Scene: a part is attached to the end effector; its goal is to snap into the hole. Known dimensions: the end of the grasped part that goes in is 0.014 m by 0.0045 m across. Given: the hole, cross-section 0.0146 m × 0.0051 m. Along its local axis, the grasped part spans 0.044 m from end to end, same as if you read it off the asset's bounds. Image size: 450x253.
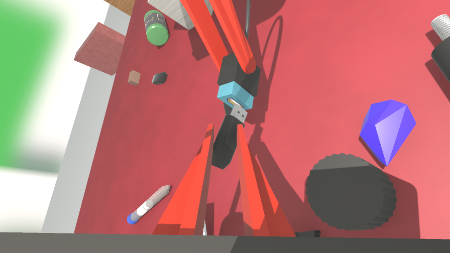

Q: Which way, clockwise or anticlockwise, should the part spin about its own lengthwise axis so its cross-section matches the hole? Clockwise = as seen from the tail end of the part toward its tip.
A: anticlockwise

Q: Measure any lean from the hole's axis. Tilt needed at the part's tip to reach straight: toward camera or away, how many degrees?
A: Away, 11.5°

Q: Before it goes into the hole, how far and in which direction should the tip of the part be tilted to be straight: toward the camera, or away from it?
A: 11.5° away from the camera

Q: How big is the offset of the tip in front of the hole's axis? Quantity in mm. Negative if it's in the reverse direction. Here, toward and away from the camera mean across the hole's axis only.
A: 7

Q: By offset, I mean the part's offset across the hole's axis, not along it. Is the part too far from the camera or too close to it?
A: Too close to the camera, by 7 mm.

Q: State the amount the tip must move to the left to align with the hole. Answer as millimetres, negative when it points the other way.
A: 5

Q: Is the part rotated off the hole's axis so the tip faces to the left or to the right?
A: right

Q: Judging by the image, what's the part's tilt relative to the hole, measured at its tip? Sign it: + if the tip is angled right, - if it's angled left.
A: 11.2°

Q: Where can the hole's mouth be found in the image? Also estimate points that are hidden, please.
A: [234, 103]

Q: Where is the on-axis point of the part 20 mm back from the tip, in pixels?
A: [229, 134]

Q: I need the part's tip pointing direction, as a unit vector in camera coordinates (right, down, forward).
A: [0.37, -0.91, 0.17]

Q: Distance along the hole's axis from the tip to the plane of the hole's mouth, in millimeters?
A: 6 mm

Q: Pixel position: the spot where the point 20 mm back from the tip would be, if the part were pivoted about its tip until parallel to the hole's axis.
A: [235, 134]

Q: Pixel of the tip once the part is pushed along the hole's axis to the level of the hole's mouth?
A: [241, 100]

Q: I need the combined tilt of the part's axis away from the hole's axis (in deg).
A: 16.0
